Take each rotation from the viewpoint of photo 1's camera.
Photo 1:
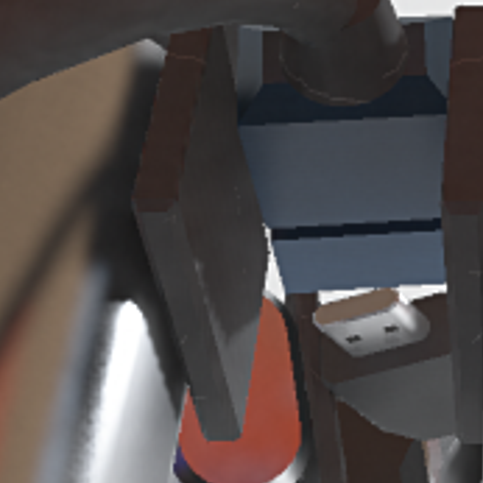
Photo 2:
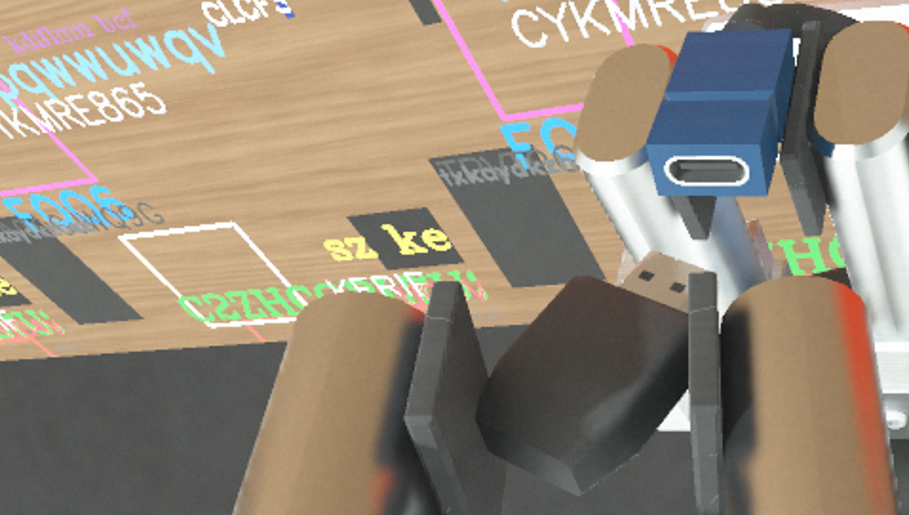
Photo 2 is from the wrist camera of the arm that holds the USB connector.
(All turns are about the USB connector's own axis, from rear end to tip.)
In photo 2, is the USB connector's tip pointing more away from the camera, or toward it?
Away

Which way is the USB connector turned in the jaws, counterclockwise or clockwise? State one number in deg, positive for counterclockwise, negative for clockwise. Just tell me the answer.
-8

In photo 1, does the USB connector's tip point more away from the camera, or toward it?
Toward
